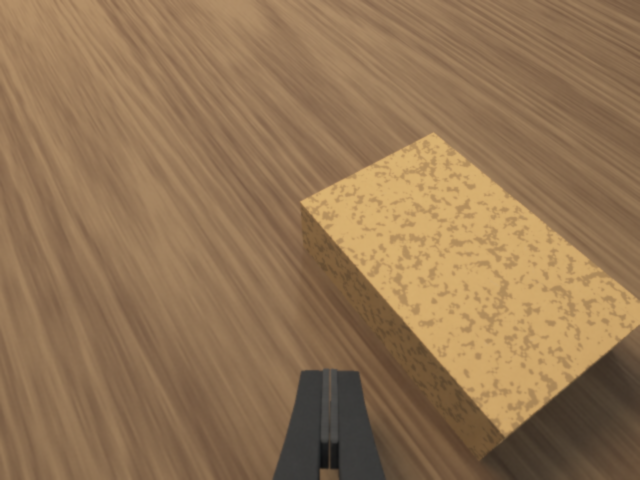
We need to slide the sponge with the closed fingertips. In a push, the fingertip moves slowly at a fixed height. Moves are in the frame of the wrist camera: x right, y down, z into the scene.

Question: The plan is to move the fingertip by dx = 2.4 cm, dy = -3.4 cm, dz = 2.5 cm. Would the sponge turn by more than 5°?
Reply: Yes

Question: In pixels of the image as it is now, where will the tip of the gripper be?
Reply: (399, 255)

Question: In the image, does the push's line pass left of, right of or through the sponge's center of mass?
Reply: Left of it
